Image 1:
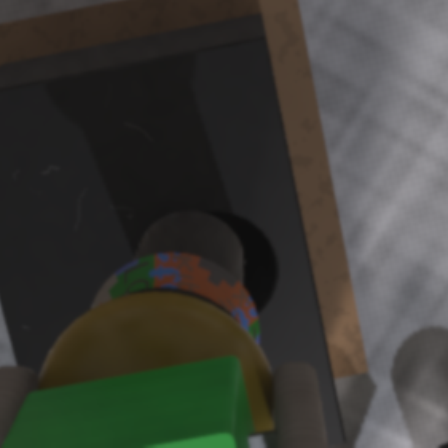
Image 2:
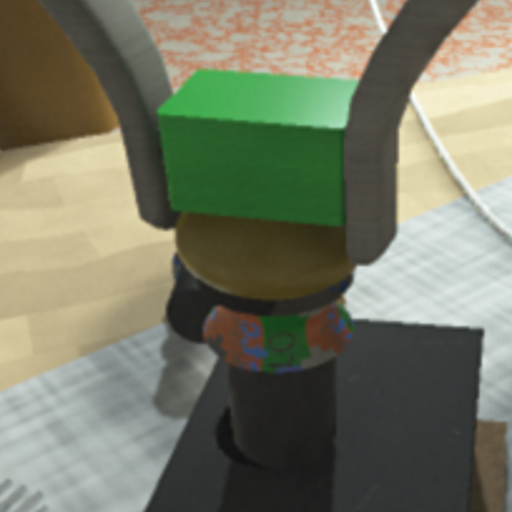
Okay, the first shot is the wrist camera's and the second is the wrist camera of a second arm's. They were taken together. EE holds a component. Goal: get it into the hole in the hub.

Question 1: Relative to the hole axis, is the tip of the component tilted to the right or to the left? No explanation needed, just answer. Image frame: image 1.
right
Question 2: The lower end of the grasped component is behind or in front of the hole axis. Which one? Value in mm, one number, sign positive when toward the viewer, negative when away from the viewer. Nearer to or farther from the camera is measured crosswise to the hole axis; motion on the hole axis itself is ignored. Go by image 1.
2.4
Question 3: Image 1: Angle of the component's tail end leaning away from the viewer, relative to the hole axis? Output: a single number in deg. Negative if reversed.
1
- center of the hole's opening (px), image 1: [216, 270]
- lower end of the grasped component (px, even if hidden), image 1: [190, 260]
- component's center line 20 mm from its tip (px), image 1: [177, 314]
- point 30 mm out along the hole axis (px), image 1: [209, 357]
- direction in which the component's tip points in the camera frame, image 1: [-0.01, -0.17, 0.98]
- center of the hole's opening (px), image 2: [271, 426]
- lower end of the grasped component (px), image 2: [285, 434]
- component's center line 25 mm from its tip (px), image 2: [279, 329]
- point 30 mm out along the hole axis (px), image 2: [255, 300]
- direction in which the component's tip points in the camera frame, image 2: [-0.01, 0.75, 0.66]
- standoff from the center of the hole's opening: 1.8 mm
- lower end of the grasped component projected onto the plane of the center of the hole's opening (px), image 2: [286, 441]
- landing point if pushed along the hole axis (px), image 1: [191, 256]
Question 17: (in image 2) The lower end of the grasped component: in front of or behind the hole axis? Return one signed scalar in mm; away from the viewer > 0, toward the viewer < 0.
-4.9
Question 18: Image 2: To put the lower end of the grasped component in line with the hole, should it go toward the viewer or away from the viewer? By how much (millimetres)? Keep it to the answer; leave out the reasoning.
4.9 mm away
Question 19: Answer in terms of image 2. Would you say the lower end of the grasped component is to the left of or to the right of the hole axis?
right
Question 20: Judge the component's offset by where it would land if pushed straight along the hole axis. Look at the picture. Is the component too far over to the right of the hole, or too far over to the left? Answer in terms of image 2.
right
